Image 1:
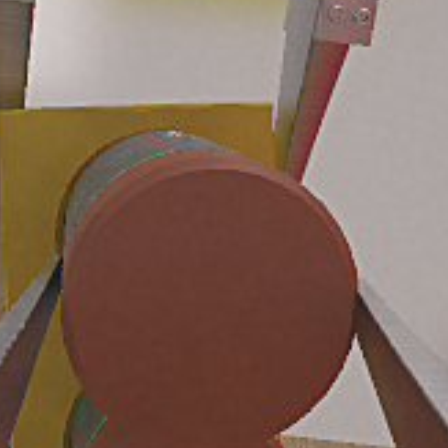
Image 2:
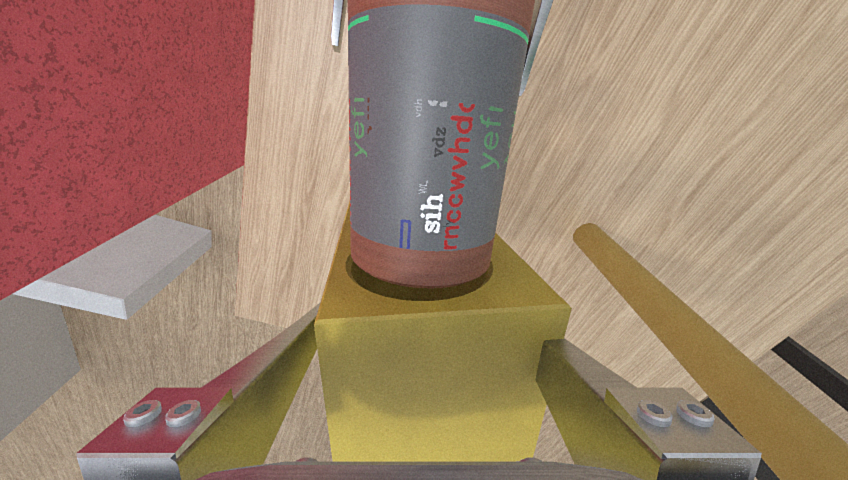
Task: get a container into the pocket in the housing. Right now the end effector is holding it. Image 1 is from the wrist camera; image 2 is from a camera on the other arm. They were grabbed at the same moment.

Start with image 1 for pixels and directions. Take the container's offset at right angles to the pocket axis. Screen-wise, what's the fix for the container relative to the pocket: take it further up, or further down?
Take it further down on the screen.
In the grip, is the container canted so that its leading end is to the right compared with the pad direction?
no
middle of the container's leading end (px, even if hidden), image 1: (160, 222)
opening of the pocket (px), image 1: (158, 232)
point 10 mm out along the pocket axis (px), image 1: (164, 237)
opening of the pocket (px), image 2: (419, 259)
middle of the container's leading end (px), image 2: (420, 256)
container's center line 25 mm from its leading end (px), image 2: (425, 193)
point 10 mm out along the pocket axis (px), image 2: (420, 237)
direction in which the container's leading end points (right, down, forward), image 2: [-0.07, 0.93, 0.36]
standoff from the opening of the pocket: 3.4 mm
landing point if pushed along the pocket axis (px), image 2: (420, 263)
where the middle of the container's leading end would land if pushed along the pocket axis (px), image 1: (159, 220)
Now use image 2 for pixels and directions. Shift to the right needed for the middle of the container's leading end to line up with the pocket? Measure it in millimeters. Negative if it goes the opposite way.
-0.3
